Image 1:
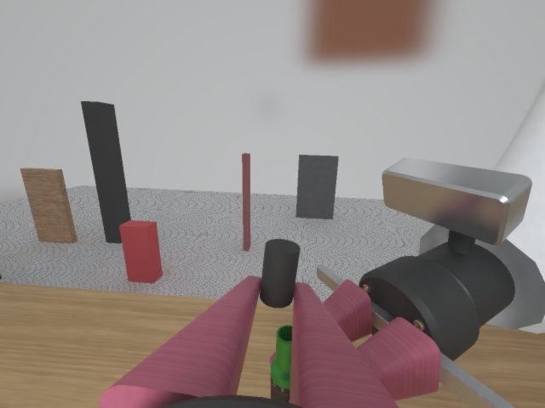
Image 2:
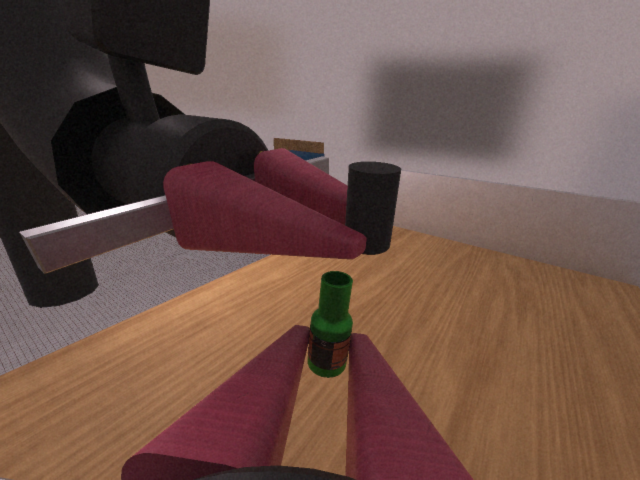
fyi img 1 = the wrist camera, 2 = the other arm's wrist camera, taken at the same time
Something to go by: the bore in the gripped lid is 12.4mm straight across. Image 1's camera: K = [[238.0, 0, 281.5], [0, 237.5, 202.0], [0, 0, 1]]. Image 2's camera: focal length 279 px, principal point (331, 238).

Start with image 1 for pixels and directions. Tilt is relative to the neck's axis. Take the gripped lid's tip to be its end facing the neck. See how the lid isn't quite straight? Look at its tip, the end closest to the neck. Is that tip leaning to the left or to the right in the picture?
Left

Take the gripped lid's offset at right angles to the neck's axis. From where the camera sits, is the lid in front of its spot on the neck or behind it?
behind

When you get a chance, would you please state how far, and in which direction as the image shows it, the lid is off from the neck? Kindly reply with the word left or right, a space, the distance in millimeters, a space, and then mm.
left 6 mm

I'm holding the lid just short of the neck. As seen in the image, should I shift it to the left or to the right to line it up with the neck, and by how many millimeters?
To the right, 6 mm
